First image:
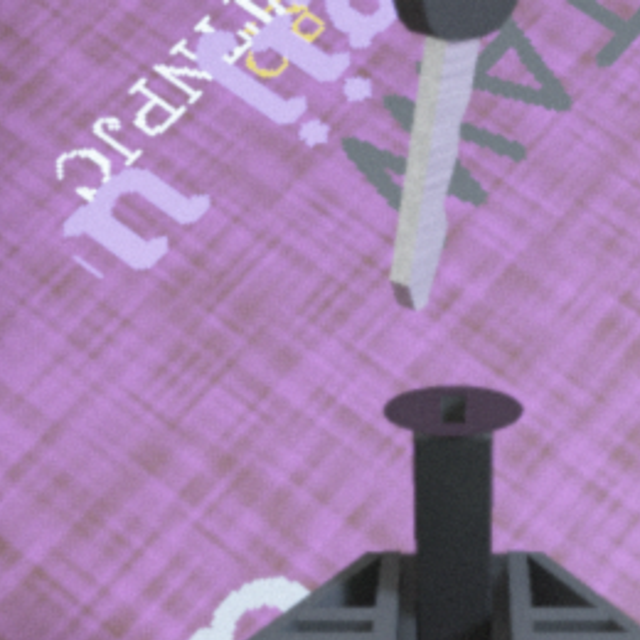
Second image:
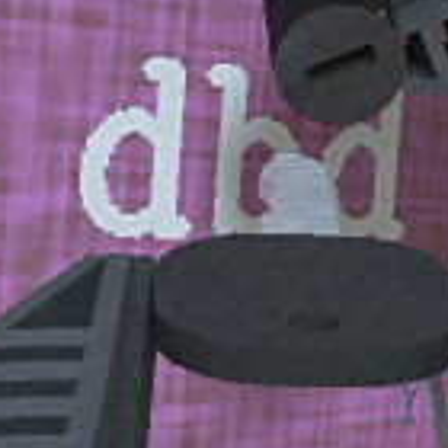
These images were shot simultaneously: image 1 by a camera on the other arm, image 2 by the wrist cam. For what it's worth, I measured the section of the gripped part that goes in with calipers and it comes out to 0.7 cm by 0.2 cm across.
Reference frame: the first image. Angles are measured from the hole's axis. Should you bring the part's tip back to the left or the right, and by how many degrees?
The right, 10°

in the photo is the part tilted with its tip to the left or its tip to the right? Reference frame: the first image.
left

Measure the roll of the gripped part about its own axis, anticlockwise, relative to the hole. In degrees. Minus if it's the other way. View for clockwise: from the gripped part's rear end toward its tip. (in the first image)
-25

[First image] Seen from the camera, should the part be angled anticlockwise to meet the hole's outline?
Yes

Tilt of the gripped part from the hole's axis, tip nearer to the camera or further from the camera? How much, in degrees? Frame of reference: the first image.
4 degrees further

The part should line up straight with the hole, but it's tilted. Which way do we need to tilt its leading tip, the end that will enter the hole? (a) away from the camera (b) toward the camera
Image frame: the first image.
b

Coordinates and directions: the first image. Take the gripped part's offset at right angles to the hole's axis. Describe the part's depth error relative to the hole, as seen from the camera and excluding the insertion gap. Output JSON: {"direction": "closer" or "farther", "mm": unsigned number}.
{"direction": "farther", "mm": 7.9}

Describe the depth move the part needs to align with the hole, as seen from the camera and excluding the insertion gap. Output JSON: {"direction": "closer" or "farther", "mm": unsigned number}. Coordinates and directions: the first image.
{"direction": "closer", "mm": 7.9}

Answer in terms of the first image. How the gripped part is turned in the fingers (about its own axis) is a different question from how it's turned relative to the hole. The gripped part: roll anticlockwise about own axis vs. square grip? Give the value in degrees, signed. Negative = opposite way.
-4
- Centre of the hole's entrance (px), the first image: [453, 409]
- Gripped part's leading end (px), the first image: [411, 305]
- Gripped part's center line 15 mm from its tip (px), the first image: [437, 142]
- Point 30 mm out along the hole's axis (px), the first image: [451, 57]
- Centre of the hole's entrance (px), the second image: [340, 66]
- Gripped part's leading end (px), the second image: [286, 163]
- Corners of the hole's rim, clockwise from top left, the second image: [301, 70], [371, 42], [379, 62], [310, 89]
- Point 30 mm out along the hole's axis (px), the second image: [370, 220]
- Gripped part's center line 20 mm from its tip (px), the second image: [296, 234]
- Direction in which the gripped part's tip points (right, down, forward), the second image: [-0.06, -0.37, 0.93]
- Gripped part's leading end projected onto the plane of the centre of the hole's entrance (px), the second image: [282, 127]
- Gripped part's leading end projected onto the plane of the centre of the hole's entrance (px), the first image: [413, 380]

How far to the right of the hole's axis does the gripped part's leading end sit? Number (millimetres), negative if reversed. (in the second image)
-6.6

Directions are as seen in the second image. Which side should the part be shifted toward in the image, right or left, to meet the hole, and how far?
Right, 6.6 mm
